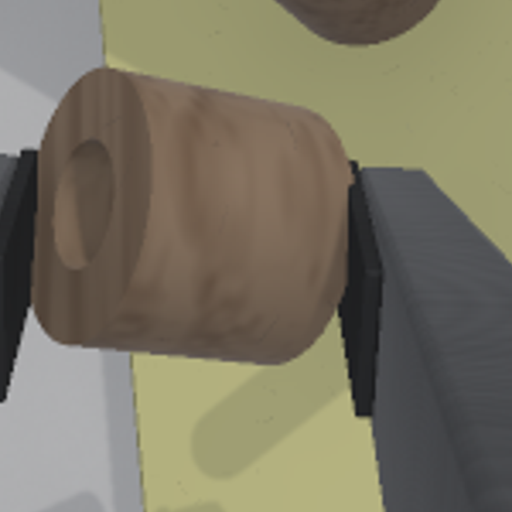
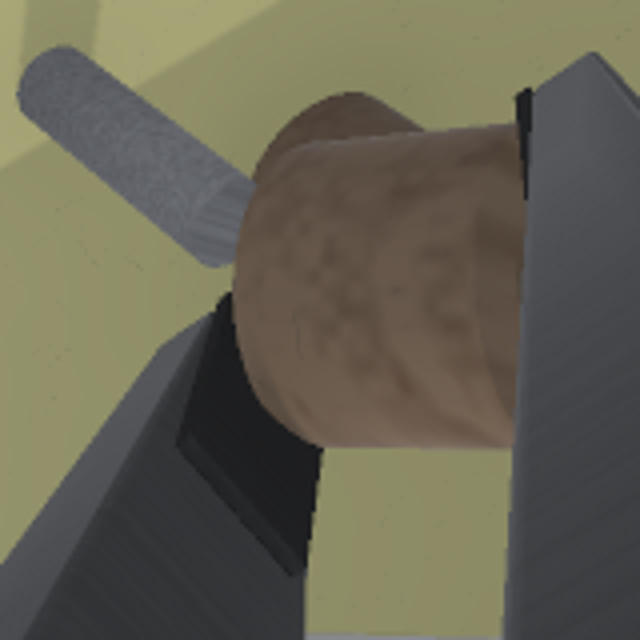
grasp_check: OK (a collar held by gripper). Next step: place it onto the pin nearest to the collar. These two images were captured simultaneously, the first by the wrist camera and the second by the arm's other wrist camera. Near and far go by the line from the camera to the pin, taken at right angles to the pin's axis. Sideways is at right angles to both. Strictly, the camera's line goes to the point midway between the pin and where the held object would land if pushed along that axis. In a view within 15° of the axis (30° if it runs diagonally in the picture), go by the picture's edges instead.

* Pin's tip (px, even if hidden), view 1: (337, 234)
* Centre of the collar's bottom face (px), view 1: (279, 233)
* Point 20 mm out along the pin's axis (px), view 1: (257, 190)
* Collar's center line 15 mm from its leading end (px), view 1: (135, 211)
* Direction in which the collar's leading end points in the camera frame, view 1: [0.86, 0.20, 0.46]
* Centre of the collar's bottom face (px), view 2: (320, 292)
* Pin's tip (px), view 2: (231, 224)
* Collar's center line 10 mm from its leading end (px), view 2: (431, 287)
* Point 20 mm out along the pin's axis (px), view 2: (384, 346)
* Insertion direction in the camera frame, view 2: [-0.65, -0.37, 0.66]
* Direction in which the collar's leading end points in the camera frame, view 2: [-0.85, 0.13, 0.51]
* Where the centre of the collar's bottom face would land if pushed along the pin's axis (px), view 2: (216, 210)
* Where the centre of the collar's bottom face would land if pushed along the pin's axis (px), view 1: (333, 260)

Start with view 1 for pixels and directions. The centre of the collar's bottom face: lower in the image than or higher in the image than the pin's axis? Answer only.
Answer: Lower

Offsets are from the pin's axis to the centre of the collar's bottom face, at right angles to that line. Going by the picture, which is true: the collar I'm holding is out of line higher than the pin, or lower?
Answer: lower

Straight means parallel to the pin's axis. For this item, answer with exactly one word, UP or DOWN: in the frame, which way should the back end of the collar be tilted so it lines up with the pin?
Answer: UP

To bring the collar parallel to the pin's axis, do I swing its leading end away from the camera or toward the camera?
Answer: Away

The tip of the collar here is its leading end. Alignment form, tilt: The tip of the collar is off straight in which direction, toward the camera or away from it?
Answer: The tip is off straight by 29° toward the camera.

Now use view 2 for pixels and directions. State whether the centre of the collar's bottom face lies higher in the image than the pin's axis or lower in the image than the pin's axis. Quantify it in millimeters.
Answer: Higher, 0.2 mm

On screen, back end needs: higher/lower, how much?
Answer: Lower, 32°
